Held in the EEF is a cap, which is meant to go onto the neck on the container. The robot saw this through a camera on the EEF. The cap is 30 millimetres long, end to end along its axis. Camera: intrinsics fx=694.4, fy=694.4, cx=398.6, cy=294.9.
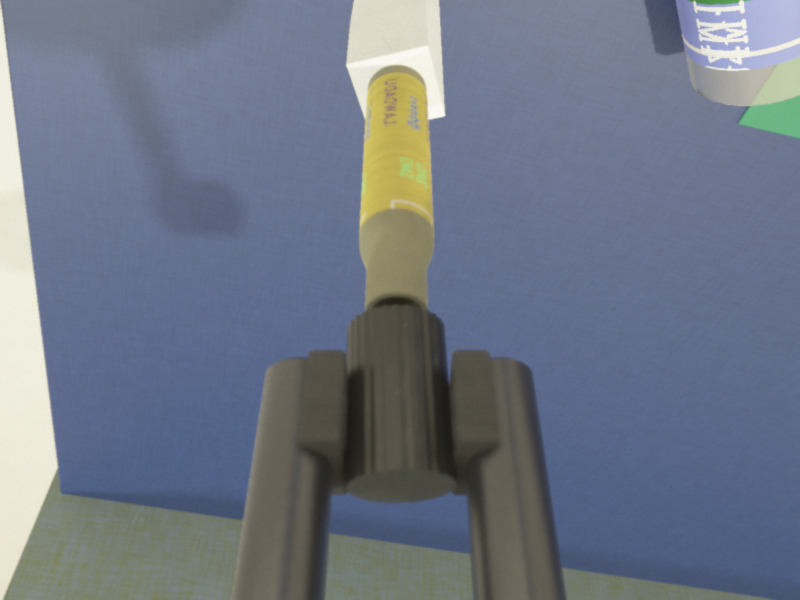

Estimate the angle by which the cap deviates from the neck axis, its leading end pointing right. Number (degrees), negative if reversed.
-2
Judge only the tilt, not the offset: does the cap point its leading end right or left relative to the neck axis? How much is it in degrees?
2 degrees left
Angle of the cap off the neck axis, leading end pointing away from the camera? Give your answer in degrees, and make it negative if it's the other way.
-8
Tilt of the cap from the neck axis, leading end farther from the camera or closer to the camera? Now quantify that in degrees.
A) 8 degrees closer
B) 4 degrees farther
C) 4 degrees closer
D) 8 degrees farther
A
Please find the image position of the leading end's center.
(395, 330)
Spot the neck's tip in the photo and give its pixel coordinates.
(396, 313)
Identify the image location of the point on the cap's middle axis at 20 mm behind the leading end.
(399, 429)
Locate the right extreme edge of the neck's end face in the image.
(428, 313)
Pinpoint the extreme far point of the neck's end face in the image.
(396, 332)
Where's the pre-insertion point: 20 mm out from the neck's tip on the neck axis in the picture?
(396, 401)
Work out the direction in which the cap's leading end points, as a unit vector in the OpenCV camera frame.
[-0.03, -0.84, 0.54]
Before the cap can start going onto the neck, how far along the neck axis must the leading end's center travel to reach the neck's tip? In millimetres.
4 mm
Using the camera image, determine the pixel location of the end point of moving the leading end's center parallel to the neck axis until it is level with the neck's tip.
(395, 312)
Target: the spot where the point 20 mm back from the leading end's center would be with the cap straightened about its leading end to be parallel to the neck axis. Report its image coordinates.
(395, 422)
